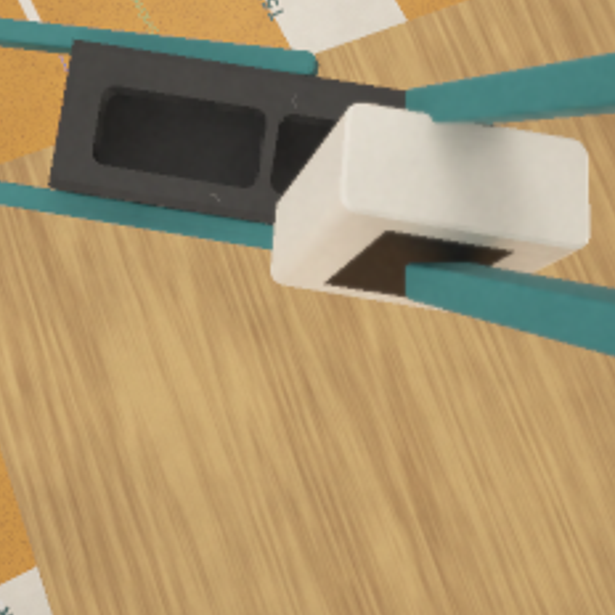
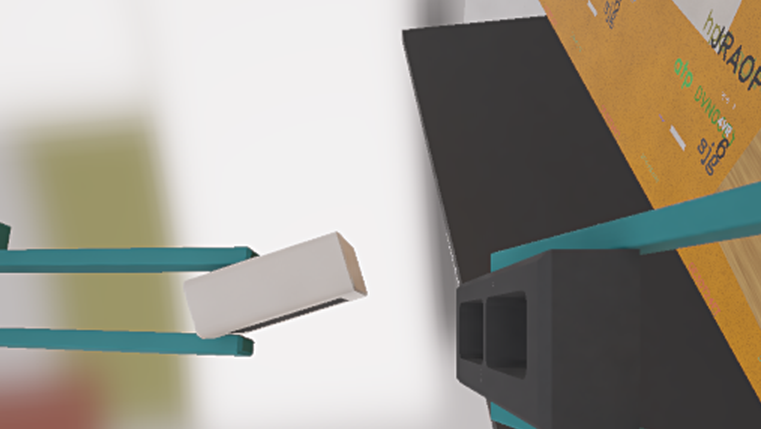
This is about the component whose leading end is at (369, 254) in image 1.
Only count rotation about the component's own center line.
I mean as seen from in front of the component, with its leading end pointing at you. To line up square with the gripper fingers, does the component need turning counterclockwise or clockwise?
clockwise
